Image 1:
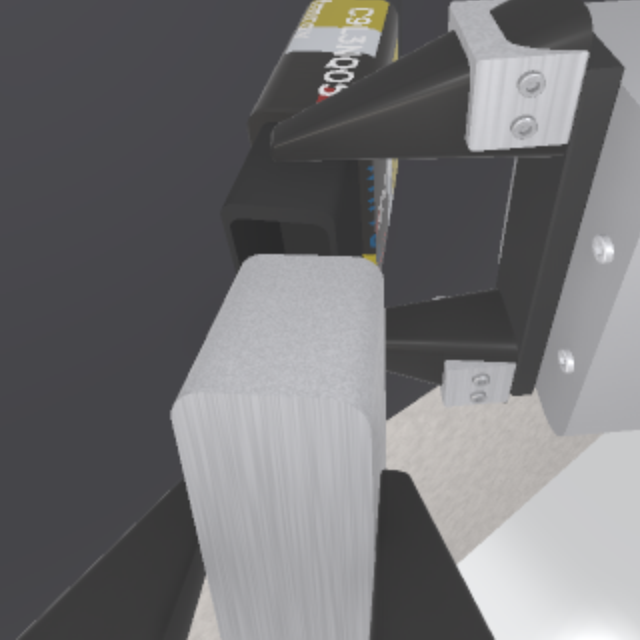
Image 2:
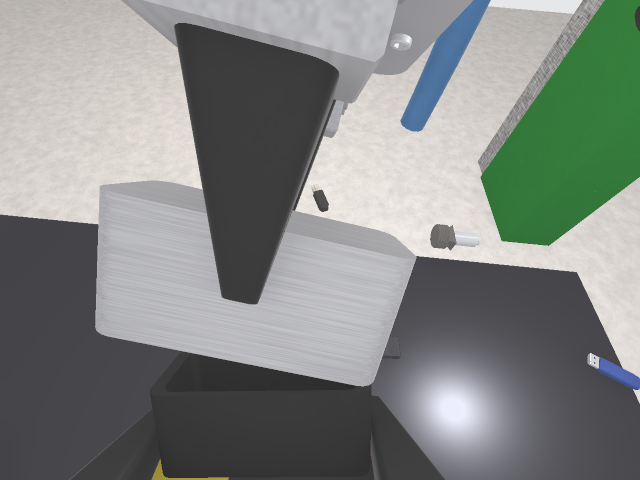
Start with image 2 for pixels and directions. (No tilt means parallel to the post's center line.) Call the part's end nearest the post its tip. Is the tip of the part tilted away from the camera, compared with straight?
Yes
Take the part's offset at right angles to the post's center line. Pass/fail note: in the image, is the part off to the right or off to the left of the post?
Off to the left
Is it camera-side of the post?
Yes.
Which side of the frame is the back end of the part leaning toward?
Right
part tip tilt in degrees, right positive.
-13
